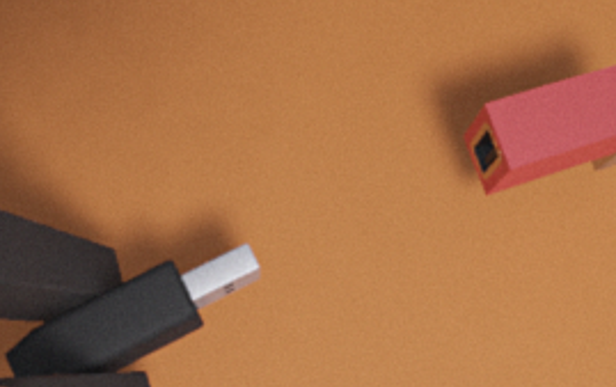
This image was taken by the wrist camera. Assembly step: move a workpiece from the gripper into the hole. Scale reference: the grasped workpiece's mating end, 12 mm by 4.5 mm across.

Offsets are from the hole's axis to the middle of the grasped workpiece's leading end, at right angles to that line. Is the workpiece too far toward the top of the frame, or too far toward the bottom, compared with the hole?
Too far toward the bottom
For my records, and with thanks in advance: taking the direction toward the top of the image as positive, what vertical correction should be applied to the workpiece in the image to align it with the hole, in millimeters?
+4.7 mm
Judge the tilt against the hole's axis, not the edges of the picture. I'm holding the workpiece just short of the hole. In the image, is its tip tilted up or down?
Up
